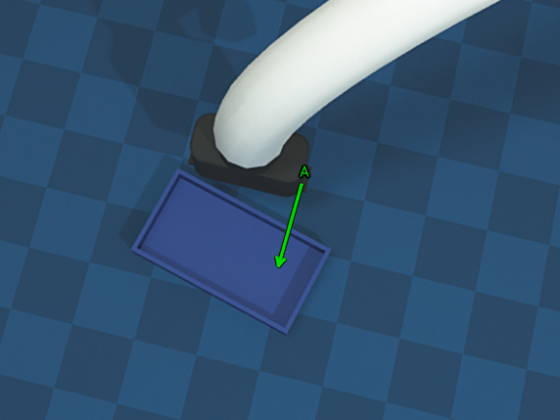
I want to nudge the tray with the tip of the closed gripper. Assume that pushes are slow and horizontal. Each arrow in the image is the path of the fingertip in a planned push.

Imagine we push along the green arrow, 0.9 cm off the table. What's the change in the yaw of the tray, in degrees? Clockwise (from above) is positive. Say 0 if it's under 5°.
24
